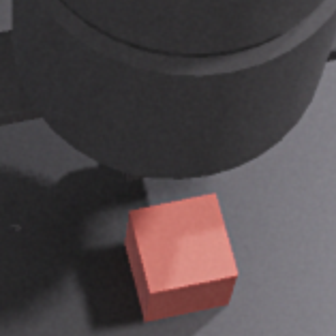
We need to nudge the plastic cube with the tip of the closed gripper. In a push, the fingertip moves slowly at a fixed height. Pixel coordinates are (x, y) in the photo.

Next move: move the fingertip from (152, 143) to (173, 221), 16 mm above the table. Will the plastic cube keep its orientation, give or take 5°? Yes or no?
Yes

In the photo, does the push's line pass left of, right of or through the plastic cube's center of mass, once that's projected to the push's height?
Through it

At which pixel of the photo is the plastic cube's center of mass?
(179, 258)

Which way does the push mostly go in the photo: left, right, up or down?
down
